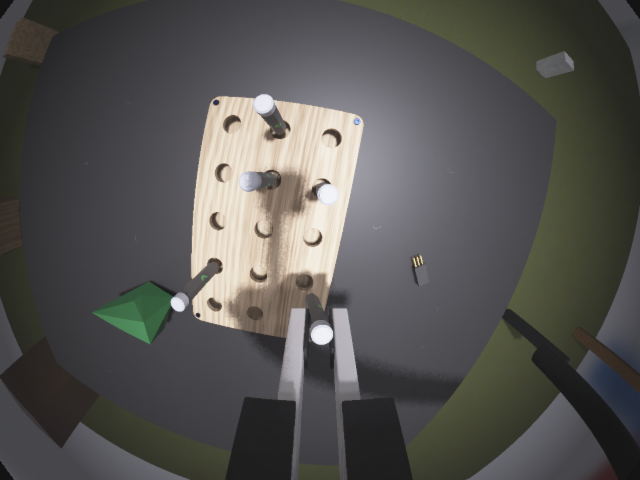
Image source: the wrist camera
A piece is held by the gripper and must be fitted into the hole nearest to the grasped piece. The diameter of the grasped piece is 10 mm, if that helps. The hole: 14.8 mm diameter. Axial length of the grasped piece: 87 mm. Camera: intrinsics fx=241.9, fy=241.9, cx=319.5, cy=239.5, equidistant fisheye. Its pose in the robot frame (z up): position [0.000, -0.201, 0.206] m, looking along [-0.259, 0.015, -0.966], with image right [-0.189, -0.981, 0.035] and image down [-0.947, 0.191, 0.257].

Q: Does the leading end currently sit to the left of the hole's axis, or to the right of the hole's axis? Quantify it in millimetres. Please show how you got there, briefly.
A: Leading end at [309, 292], hole at [304, 282]
Gap along the axis ≈ 7.9 mm
Pushed straight in, it lands at [309, 288]
Its miss has a component of 5.2 px to the right
Scale that way ≈ 1.22 px/mm
Offset = 5.2 / 1.22 = 4.3 mm
=> 4.3 mm right

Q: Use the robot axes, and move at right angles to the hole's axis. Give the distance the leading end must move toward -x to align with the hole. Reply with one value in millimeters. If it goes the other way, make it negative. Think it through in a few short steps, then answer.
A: Move to the right ≈ -4.3 mm, along [-0.24, -0.97, 0.00]
Move away from the viewer ≈ -4.9 mm, along [-0.97, 0.24, 0.00]
x: -4.3 × -0.24 + -4.9 × -0.97 = 5.8 mm
=> -5.8

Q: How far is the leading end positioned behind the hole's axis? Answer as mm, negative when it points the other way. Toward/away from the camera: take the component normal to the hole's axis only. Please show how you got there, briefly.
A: Leading end at [309, 292], hole at [304, 282]
Gap along the axis ≈ 7.9 mm
Pushed straight in, it lands at [309, 288]
Its miss has a component of 5.3 px away from the viewer
Scale that way ≈ 1.09 px/mm
Offset = 5.3 / 1.09 = 4.9 mm
=> 4.9

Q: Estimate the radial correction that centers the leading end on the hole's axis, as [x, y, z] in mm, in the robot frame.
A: [5.7, 3.0, 0.0]

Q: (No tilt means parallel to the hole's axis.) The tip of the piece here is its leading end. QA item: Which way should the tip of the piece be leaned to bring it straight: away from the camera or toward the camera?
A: The tip should be leaned 14° toward the camera.

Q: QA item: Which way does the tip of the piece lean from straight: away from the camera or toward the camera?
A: The tip leans 14° away from the camera.

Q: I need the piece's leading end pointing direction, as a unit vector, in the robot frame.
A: [-0.23, 0.12, -0.97]

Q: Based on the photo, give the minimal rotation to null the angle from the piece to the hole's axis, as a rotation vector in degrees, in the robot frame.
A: [-7, -13, 0]
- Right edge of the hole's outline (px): [313, 283]
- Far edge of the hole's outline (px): [304, 290]
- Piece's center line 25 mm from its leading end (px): [311, 300]
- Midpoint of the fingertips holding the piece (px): [319, 318]
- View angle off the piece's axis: 14 degrees
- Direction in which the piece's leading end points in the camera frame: [-0.11, -0.01, 0.99]
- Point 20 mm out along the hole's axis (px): [303, 294]
